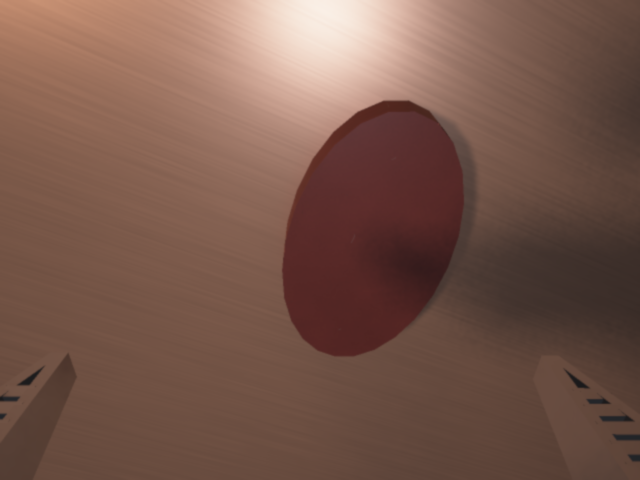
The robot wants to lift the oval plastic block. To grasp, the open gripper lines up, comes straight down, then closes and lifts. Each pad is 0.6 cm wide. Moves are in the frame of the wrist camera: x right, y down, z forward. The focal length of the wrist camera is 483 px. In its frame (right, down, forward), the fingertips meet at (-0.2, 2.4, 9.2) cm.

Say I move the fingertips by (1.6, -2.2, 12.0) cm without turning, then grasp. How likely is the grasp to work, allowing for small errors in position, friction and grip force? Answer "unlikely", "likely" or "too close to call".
too close to call

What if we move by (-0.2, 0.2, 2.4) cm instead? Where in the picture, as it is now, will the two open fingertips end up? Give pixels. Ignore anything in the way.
(115, 348) and (483, 351)

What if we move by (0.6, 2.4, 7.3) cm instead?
(201, 379) and (459, 380)
